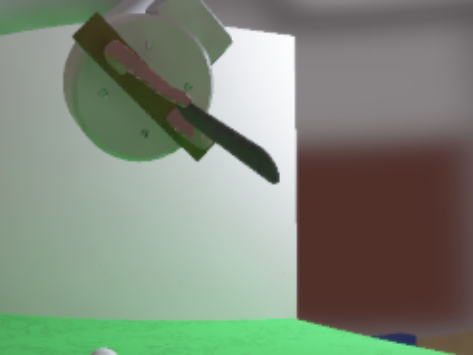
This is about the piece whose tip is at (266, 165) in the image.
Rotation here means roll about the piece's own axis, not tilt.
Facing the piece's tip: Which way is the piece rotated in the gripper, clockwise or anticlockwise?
Clockwise
